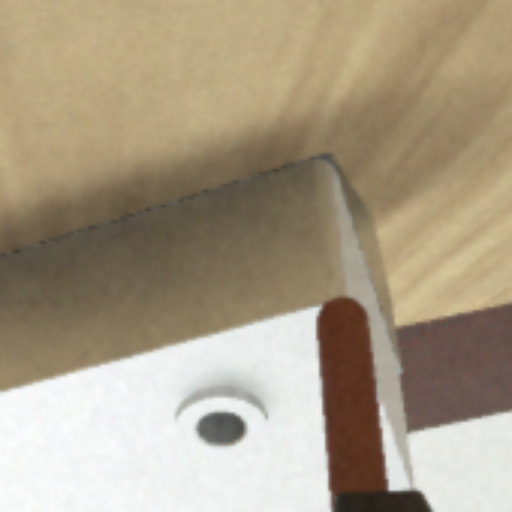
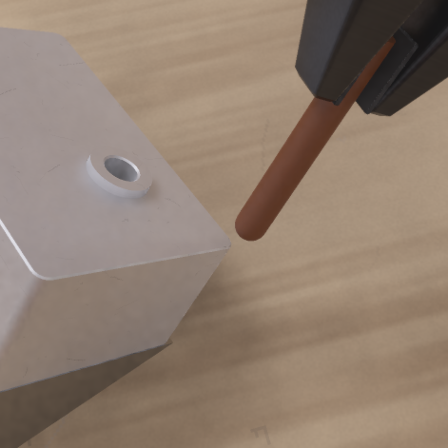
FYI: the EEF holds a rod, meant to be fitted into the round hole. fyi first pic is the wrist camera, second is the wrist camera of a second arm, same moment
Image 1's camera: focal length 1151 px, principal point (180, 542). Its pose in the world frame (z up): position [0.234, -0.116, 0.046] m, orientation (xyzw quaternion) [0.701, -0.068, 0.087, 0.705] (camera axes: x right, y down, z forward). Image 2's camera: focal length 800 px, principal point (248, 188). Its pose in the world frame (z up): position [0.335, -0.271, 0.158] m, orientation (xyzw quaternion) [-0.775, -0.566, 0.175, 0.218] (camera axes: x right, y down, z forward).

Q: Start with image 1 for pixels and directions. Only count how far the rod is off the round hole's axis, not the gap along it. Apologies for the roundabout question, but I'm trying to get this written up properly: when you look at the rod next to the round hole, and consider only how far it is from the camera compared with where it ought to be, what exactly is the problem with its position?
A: It's too close to the camera

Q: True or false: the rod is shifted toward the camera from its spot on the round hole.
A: True

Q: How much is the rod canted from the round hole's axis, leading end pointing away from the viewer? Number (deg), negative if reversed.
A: -1

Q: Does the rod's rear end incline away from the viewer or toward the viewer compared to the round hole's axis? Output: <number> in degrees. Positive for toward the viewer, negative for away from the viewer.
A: -1
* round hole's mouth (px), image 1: (221, 429)
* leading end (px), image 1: (340, 305)
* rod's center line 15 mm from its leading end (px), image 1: (349, 398)
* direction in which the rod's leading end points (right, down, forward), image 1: [0.01, -0.81, 0.58]
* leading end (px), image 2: (243, 236)
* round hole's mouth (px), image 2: (121, 168)
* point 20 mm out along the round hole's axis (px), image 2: (168, 83)
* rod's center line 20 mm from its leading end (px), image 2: (295, 157)
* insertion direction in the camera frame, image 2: [-0.49, 0.74, 0.47]
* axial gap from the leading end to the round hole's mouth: 0.2 mm
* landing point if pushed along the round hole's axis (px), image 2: (243, 236)
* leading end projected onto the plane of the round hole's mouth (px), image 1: (340, 304)

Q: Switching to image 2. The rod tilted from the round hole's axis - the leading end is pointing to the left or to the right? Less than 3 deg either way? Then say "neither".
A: neither
